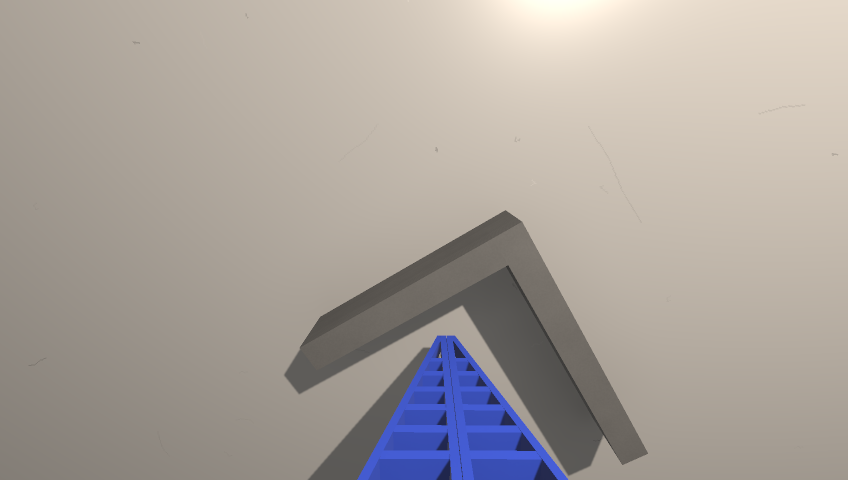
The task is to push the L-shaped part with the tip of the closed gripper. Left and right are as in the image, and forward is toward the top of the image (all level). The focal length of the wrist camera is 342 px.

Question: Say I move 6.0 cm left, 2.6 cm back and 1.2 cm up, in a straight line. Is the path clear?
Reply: Yes.
